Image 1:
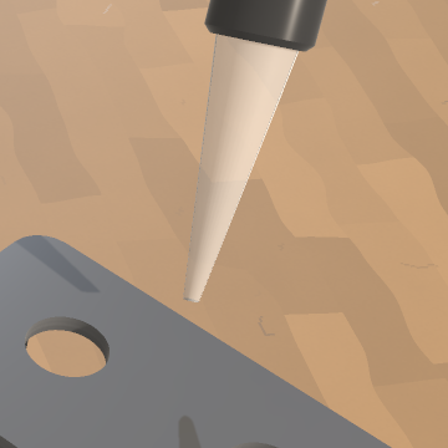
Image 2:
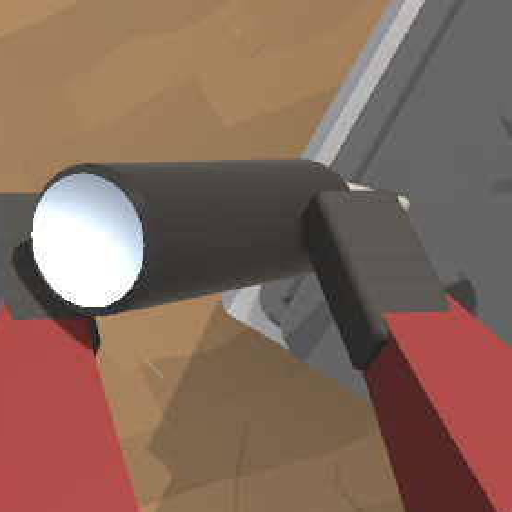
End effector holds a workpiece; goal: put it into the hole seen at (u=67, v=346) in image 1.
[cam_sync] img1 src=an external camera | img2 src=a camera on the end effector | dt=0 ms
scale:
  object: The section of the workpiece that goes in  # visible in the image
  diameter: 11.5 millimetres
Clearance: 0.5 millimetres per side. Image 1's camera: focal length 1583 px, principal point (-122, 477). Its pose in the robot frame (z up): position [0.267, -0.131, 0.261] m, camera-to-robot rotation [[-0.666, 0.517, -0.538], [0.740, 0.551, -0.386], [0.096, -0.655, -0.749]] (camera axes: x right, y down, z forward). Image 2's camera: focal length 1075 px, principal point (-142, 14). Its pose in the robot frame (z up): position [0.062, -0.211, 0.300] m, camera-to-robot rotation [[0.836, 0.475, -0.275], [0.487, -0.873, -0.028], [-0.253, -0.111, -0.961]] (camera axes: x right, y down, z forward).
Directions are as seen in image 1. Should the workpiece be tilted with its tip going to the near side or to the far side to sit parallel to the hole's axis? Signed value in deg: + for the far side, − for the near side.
31
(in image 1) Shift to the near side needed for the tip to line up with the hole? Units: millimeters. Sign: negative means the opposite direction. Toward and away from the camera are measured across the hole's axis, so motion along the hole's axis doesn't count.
7.7
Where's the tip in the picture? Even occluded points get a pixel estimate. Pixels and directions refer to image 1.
(191, 300)
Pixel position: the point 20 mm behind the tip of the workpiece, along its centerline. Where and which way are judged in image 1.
(226, 162)
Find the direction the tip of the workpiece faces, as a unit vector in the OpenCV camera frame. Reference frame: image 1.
[-0.19, 0.93, 0.31]
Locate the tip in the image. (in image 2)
(401, 204)
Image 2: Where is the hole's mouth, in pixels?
(437, 300)
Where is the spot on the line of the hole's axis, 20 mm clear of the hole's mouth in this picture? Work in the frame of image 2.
(474, 320)
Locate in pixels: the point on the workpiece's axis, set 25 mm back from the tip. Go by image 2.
(338, 211)
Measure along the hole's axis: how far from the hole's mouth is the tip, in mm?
8.1 mm
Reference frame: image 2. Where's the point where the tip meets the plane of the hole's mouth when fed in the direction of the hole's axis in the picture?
(390, 201)
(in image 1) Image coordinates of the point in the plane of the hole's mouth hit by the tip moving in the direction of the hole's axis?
(177, 340)
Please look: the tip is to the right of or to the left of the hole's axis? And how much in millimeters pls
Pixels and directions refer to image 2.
6.3 mm left
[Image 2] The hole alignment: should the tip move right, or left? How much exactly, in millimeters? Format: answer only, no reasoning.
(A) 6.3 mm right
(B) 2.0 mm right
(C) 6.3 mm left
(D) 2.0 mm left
A
